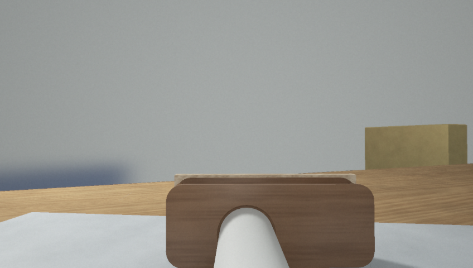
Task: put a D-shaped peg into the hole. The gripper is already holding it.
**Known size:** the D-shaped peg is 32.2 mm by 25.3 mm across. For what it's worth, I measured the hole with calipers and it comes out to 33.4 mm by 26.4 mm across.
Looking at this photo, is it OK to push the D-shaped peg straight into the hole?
Yes. It's lined up and straight, so guide it straight in.
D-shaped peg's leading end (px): [246, 234]
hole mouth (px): [246, 234]
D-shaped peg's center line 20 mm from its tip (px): [248, 249]
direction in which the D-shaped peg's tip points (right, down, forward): [-0.01, 0.01, 1.00]
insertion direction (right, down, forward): [-0.01, 0.01, 1.00]
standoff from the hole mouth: 0.2 mm
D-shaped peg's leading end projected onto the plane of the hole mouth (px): [246, 234]
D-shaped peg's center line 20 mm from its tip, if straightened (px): [247, 249]
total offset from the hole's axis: 0.1 mm
